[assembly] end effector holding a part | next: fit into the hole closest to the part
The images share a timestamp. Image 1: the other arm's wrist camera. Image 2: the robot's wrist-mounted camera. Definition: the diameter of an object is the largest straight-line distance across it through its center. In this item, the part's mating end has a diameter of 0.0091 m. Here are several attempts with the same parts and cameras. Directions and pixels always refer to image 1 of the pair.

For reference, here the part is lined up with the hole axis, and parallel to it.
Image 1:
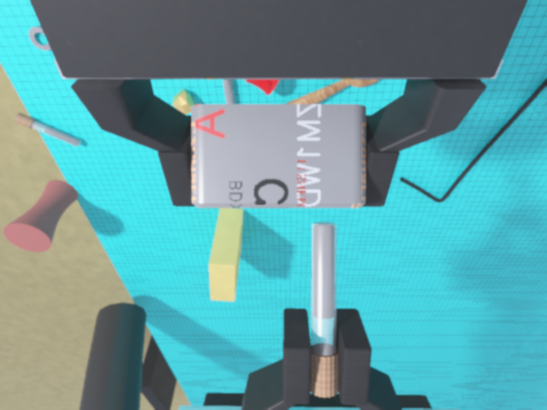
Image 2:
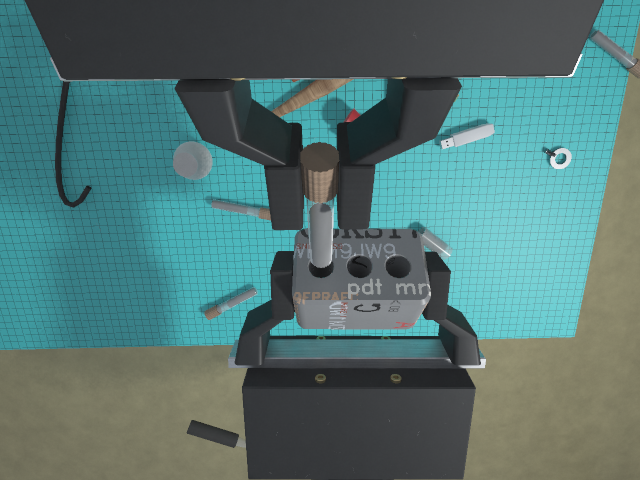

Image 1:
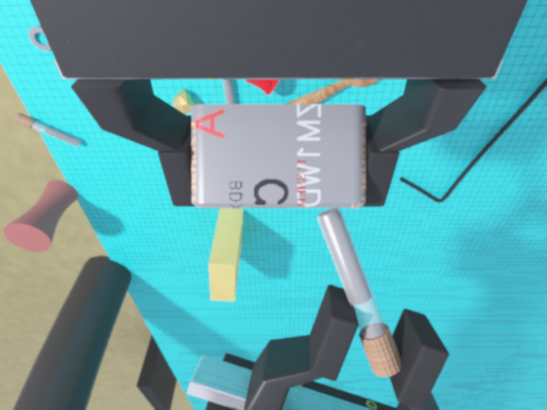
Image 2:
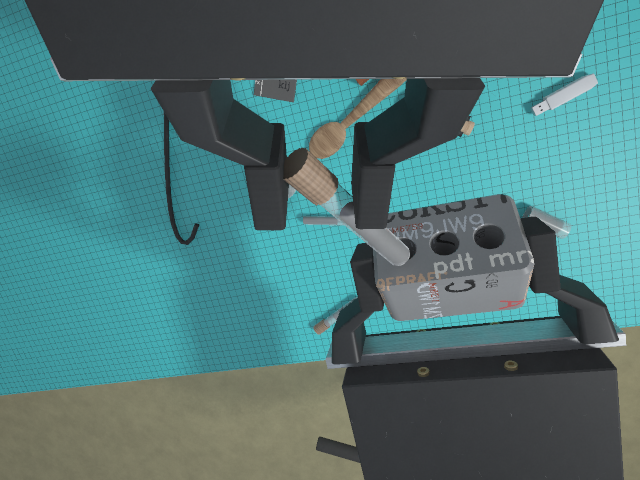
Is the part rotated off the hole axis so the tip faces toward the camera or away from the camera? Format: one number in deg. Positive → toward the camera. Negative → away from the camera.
6

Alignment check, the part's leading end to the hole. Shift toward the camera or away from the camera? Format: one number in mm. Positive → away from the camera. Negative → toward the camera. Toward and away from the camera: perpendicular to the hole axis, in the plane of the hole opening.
4

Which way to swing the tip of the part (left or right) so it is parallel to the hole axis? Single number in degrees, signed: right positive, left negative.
21
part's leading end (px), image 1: (328, 211)
